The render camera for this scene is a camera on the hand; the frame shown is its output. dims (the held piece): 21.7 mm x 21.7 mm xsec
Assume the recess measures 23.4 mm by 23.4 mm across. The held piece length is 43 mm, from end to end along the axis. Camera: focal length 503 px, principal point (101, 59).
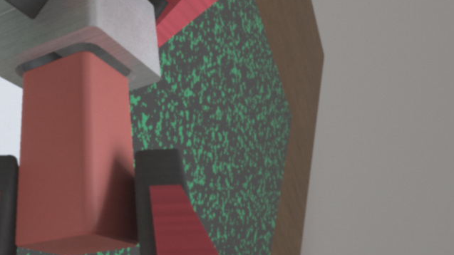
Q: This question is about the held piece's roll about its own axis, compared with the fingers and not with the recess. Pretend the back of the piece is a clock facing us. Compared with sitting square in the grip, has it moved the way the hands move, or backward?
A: It has moved backward, 32°.
